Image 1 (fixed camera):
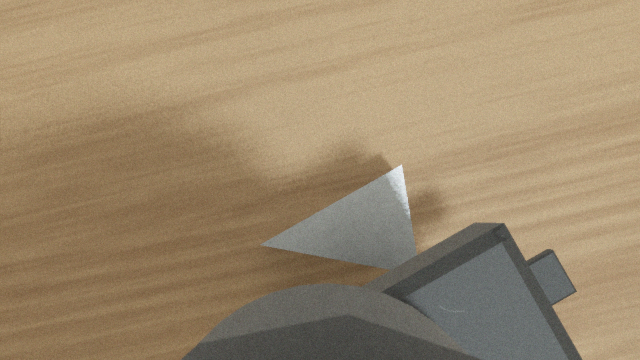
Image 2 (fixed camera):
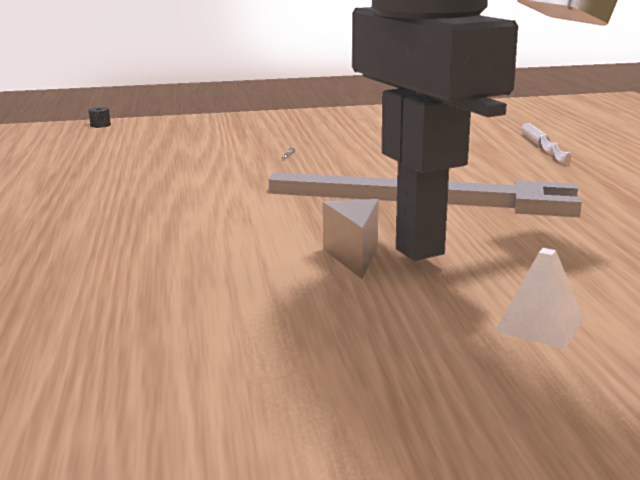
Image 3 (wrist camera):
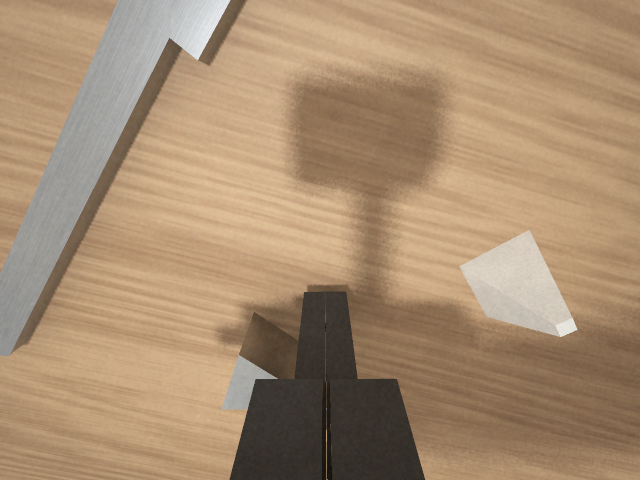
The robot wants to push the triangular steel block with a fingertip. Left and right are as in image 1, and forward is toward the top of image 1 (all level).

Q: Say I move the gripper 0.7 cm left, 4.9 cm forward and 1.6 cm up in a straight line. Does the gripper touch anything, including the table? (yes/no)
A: yes
